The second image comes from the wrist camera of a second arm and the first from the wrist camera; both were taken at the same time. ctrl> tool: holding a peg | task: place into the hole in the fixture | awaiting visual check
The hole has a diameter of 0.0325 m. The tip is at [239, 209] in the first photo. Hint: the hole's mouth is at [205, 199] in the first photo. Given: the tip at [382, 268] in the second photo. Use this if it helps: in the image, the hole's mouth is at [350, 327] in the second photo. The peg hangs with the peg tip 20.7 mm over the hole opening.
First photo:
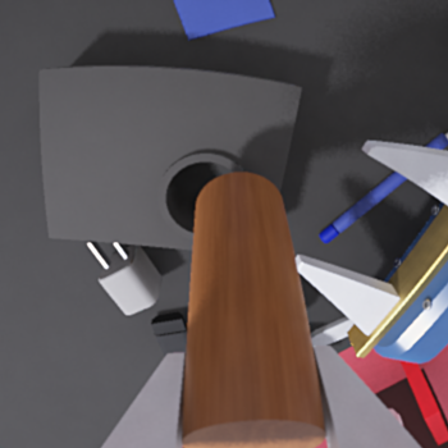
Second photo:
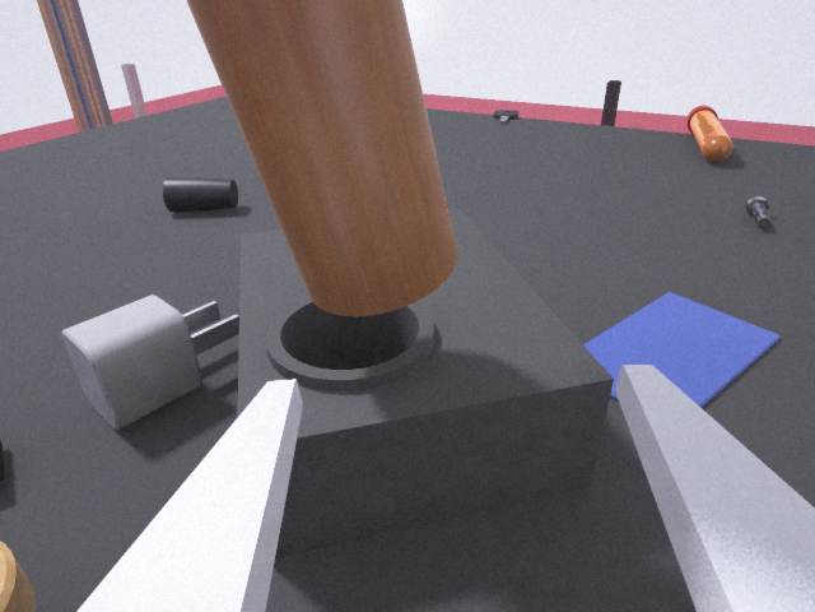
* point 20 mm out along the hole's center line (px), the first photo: [203, 220]
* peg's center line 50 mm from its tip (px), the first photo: [248, 327]
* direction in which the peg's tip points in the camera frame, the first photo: [0.00, -0.78, 0.62]
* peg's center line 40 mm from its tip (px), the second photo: [316, 60]
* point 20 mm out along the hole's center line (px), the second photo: [343, 250]
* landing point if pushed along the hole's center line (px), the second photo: [386, 352]
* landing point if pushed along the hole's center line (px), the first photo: [237, 189]

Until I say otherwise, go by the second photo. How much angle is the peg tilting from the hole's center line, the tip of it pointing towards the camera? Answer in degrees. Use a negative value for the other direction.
-4

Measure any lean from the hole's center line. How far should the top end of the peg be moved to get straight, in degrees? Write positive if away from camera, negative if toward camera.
+4°

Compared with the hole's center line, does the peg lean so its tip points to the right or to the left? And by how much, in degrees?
right, 13 deg

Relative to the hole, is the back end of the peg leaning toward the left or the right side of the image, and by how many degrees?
Toward the left side, 13 degrees

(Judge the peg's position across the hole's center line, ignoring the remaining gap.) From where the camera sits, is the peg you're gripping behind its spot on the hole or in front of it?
In front

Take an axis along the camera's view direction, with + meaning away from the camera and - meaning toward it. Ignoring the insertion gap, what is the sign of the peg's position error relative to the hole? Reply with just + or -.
-
